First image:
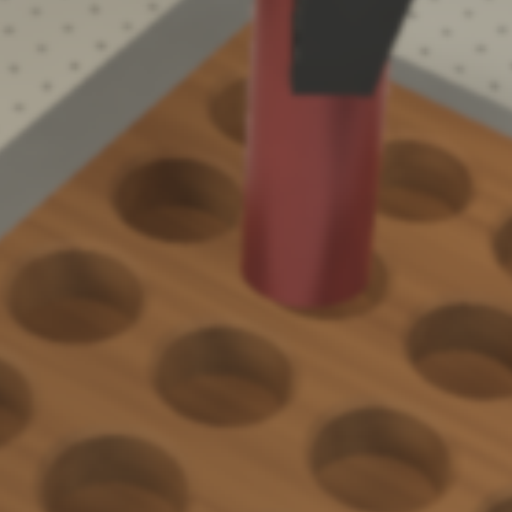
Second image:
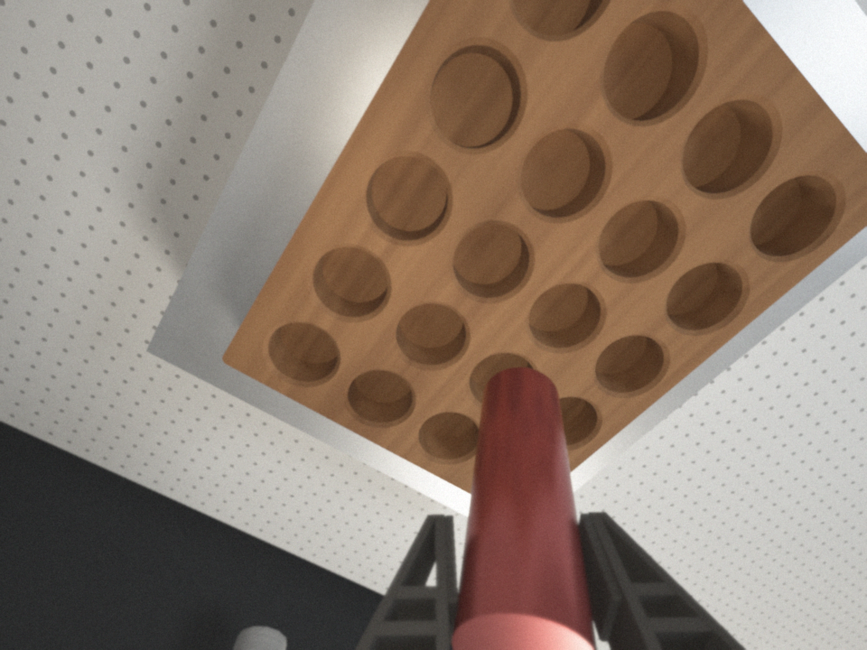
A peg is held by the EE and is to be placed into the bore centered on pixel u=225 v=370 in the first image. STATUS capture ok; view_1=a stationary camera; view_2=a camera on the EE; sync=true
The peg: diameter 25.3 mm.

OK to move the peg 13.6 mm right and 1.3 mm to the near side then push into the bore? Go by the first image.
Not yet. That move goes the wrong way. Swing the peg's rear end 2.0° right and 10.6° to the near side, pivoting on its tip. Shift the peg 13.6 mm left and 1.3 mm to the near side. Then push it straight in.
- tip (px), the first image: (305, 270)
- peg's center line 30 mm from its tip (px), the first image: (315, 135)
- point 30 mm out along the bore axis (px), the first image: (234, 263)
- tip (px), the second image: (520, 398)
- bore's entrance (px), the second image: (502, 383)
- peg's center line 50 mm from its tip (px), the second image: (521, 529)
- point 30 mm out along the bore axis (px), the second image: (516, 432)
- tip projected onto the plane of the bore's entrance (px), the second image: (506, 355)
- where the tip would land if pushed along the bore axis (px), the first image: (292, 372)
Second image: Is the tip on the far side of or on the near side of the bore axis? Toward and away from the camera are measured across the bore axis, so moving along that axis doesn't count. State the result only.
near side
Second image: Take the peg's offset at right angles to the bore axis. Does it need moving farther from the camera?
Yes.
